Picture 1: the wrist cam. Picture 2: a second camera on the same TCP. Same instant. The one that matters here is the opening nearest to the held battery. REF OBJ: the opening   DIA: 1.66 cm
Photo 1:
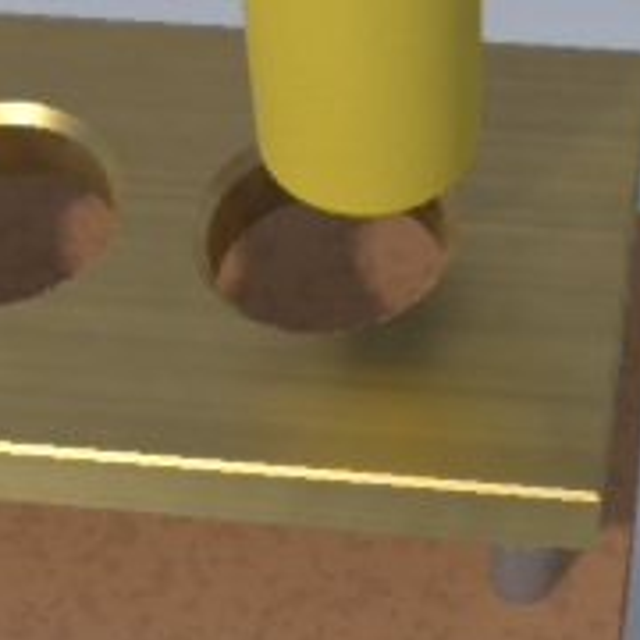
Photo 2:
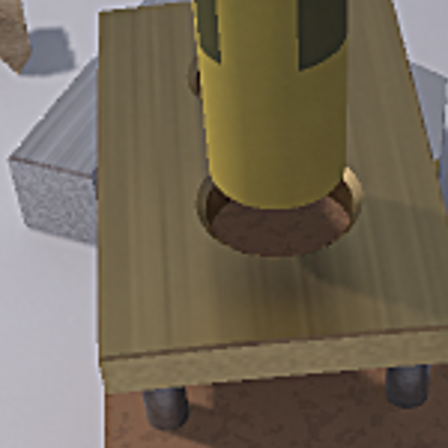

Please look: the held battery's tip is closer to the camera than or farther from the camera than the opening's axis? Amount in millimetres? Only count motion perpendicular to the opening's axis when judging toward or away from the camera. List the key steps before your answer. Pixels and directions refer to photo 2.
Photo 2: leading end at x=277, y=164, opening at x=279, y=198
Photo 1: leading end at x=368, y=134, opening at x=324, y=226
Let g be the gap along the axis, d the offset away from photo 2's camera, and s the offset to the right in photo 2
s ≈ 0.0 mm
In photo 2 it looks 3.7 mm out along the axis: 0.72 g + 0.69 d = 3.7
In photo 1 it looks 3.5 mm across the axis (right is positive): -0.96 d + 0.29 s = 3.5
Solving: g = 8.6 mm, d = -3.6 mm
Answer: closer, 3.6 mm

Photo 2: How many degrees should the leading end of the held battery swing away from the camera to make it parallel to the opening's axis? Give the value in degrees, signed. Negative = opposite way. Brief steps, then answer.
If it were straight, the held battery would be seen about 48° from end-on
It's seen about 46° from end-on
Its upper end leans 48 - 46 = 2° closer to the camera, so its leading end points farther from the camera
Answer: -2

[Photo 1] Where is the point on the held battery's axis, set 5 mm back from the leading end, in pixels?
x=365, y=71

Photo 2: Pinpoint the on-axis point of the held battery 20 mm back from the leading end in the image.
x=271, y=15

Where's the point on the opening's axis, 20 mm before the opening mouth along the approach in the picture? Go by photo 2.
x=271, y=59

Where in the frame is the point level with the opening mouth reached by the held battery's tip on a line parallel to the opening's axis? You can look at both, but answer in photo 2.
x=280, y=221

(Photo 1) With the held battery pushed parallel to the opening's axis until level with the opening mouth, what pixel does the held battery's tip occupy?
x=377, y=231
